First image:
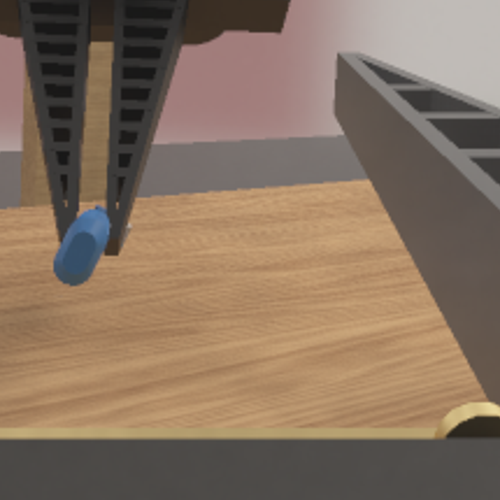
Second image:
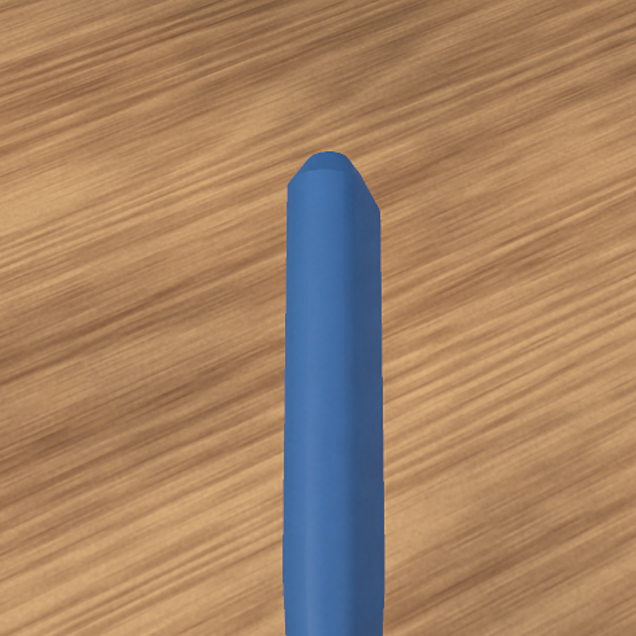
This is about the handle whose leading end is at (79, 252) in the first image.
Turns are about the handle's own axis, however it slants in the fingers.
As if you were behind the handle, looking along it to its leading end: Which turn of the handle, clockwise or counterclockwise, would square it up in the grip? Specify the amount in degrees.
24 deg clockwise
